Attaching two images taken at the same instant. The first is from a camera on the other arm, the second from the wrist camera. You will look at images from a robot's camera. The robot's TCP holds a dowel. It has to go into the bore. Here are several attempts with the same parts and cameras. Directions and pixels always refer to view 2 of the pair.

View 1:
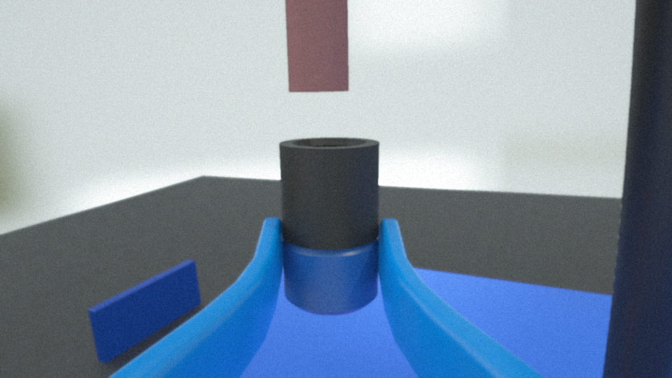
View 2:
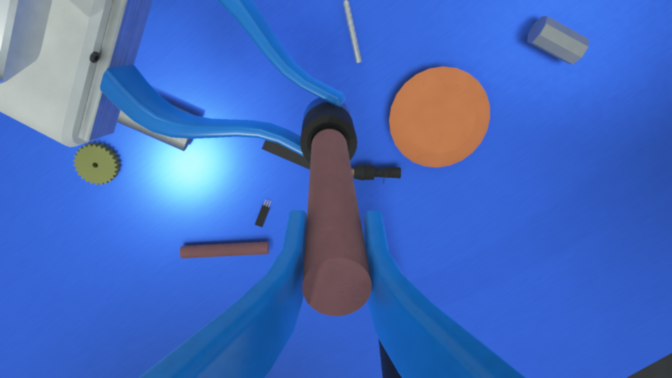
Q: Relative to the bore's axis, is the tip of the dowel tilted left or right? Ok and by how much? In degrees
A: 0°
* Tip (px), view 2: (329, 146)
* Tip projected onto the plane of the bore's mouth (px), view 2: (328, 137)
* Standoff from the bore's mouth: 11.4 mm

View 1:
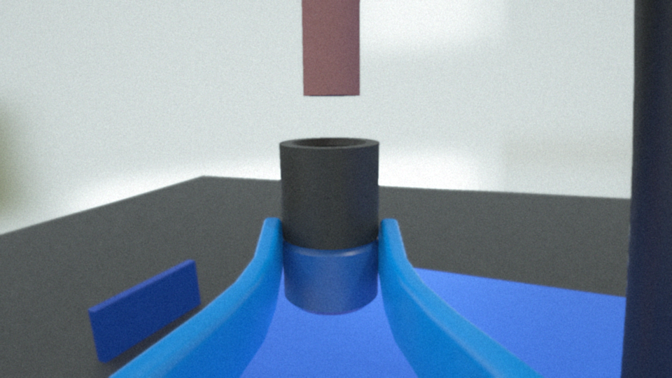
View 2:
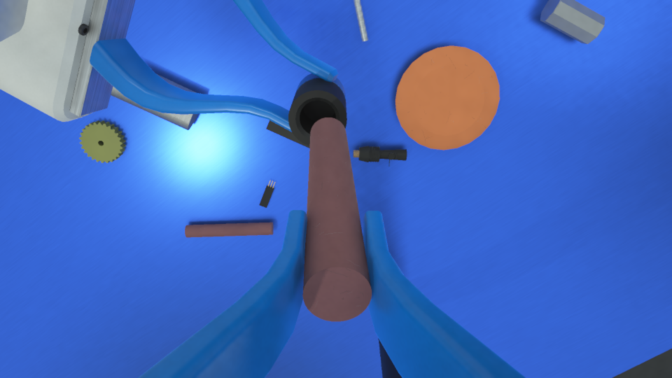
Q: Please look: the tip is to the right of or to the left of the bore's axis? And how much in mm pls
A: Right, 4.6 mm
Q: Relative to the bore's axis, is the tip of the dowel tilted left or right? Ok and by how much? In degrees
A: Left, 2°
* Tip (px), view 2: (328, 134)
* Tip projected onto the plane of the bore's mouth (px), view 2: (328, 126)
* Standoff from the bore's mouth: 10.4 mm
